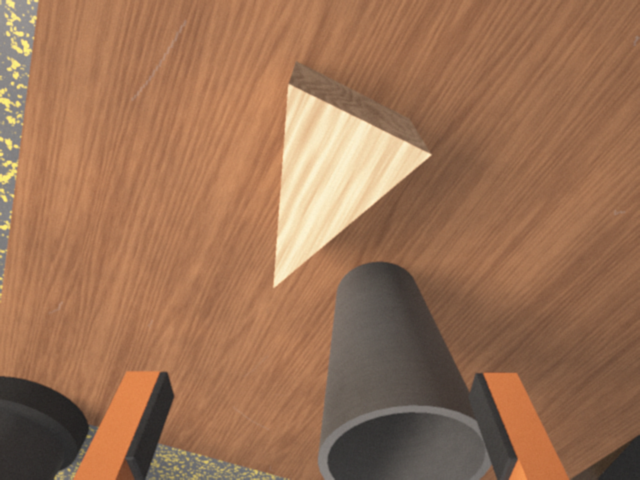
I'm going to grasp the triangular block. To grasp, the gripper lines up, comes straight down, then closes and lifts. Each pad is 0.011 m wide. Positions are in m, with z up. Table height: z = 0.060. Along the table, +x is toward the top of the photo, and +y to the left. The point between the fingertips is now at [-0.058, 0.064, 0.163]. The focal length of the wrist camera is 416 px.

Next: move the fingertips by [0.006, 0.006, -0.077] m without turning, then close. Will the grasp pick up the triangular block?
Yes.

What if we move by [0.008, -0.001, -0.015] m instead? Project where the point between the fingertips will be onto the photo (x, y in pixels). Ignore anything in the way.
[324, 329]
